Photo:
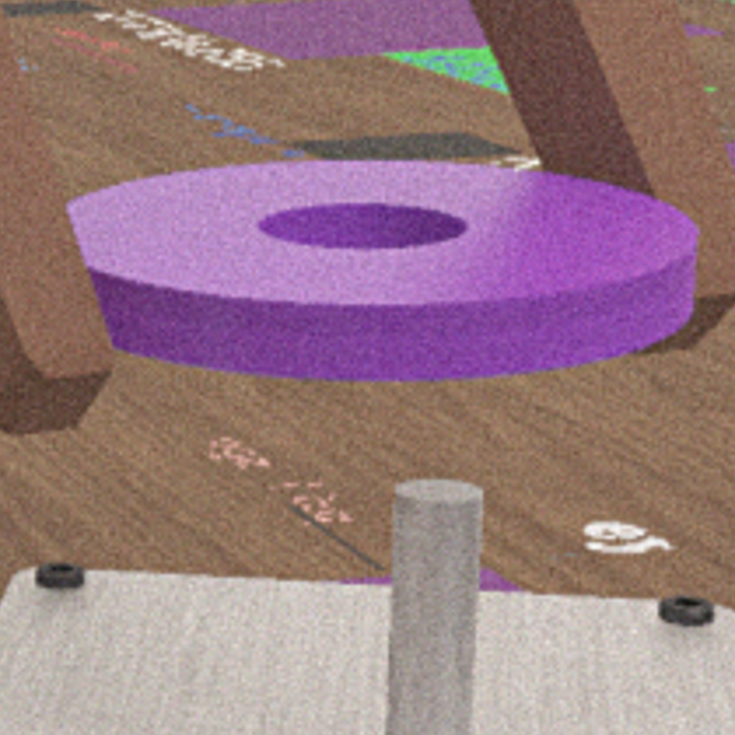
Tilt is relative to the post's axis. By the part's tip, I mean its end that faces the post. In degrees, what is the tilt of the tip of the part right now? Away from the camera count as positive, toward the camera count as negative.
+2°
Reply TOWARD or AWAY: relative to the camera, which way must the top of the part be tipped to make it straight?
AWAY
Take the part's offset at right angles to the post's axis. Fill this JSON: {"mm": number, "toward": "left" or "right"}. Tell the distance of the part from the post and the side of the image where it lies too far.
{"mm": 7, "toward": "left"}
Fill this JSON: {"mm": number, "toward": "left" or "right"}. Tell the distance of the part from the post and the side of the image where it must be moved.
{"mm": 7, "toward": "right"}
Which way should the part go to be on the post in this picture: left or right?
right
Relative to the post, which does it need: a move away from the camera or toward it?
away
